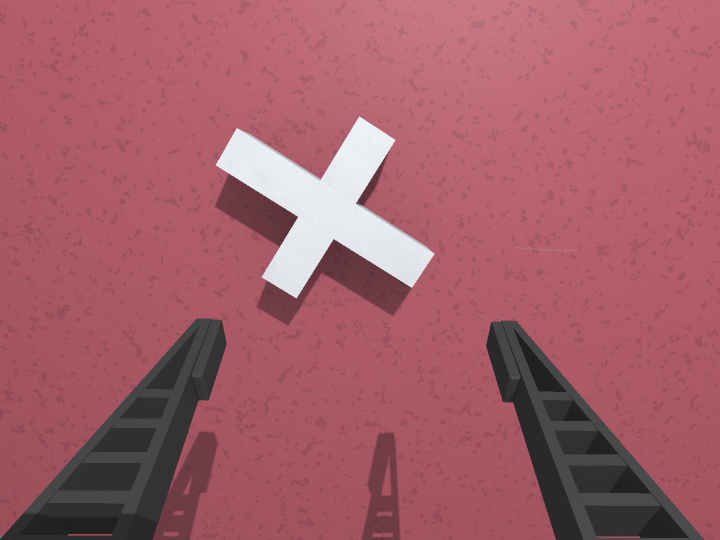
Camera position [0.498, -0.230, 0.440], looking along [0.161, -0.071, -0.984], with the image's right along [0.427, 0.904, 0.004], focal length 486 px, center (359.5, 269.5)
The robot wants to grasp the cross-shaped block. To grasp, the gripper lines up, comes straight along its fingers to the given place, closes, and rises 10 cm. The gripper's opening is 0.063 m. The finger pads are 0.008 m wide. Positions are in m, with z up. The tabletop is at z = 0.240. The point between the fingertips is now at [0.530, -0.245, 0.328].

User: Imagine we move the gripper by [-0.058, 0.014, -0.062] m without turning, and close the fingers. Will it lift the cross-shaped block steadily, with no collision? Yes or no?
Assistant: No

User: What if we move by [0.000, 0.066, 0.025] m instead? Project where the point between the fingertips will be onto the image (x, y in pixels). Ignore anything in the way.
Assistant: [686, 223]

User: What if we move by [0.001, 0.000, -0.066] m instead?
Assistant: [358, 281]

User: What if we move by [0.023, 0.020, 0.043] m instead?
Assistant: [534, 488]

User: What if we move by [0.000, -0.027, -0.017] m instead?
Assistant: [268, 353]

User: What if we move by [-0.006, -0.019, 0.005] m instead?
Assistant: [268, 349]

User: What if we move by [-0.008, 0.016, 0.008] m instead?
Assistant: [405, 280]

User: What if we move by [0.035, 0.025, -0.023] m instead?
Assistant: [483, 375]

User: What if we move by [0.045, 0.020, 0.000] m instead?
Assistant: [504, 456]
